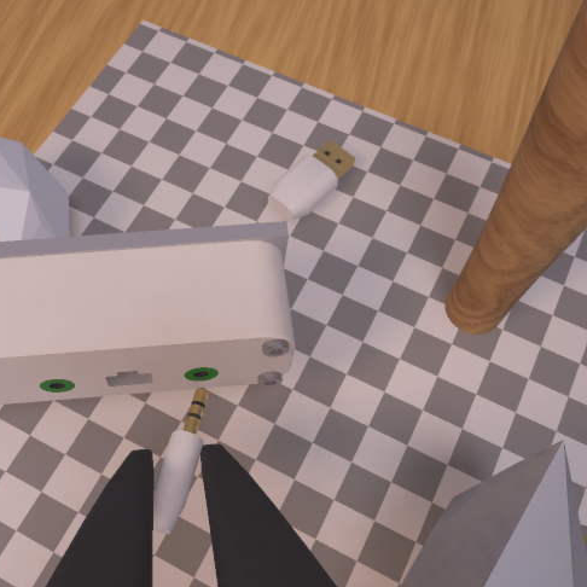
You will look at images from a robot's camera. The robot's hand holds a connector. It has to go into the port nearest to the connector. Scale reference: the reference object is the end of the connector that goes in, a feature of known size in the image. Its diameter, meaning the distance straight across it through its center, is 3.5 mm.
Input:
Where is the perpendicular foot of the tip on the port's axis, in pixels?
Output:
(202, 393)
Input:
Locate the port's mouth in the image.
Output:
(201, 374)
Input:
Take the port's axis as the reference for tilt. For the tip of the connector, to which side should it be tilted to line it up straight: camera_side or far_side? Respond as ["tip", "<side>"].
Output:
["tip", "camera_side"]
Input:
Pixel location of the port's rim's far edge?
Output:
(201, 377)
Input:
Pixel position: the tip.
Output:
(202, 390)
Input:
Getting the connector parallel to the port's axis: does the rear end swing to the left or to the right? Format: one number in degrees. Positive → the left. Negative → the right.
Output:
-19.8
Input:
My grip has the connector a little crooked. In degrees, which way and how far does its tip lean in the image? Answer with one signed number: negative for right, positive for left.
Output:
-19.8°
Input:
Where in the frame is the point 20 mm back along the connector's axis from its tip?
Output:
(180, 460)
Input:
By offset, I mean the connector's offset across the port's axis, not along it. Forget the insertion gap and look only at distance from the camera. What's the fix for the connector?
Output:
Move it away from the camera.
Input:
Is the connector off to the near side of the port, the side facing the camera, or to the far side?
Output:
near
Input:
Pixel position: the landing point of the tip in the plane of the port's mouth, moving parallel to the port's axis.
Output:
(201, 370)
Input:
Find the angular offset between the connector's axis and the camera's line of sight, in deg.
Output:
63.7 degrees
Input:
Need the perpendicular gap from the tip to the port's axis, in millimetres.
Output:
2.4 mm
